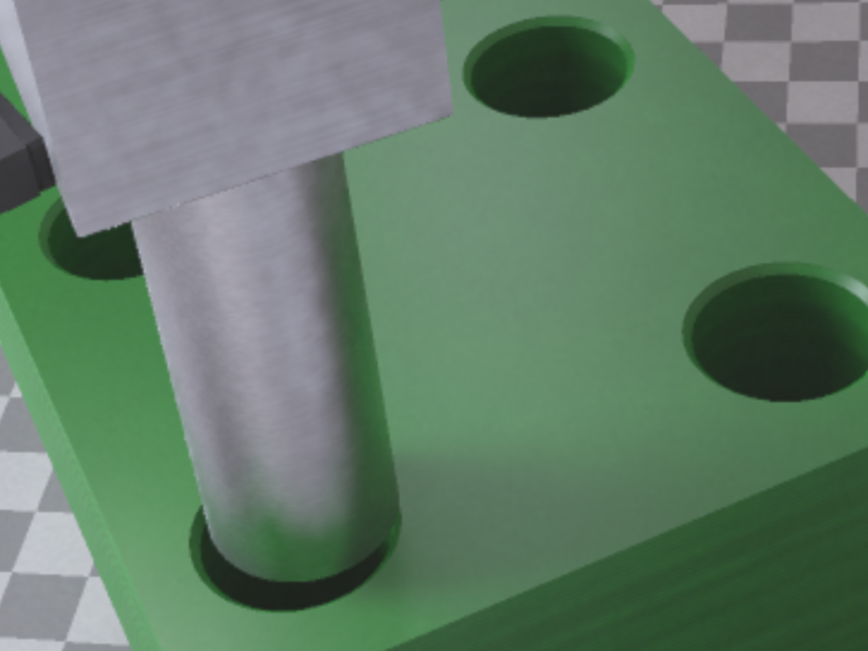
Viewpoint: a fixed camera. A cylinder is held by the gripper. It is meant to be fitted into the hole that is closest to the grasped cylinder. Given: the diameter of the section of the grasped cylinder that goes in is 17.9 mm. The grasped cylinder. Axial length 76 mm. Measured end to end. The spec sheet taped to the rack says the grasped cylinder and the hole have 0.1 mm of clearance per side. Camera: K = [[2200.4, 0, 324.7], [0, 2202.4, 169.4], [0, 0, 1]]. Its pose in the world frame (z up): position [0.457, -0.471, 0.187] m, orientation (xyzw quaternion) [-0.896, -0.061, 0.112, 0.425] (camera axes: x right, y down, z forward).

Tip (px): (303, 505)
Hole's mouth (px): (294, 528)
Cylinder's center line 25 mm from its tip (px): (262, 309)
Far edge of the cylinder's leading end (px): (287, 437)
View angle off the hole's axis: 43°
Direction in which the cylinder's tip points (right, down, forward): [0.13, 0.76, 0.64]
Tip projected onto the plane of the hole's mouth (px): (306, 519)

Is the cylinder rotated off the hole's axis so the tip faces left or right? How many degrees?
1° left

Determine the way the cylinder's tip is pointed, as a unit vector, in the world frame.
[-0.02, 0.02, -1.00]

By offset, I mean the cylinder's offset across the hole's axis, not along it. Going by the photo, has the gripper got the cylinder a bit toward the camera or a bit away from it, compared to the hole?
A bit away from the camera, 1 mm.

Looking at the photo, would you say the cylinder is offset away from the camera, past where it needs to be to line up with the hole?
Yes

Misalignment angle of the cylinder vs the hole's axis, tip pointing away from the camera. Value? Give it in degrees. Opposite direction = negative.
2

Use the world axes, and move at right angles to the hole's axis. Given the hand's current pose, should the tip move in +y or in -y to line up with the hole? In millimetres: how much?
1 mm -y

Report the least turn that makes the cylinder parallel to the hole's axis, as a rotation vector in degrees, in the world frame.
[-1, -1, 0]

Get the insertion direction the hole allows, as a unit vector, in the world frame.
[0.00, 0.00, -1.00]
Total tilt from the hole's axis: 2°
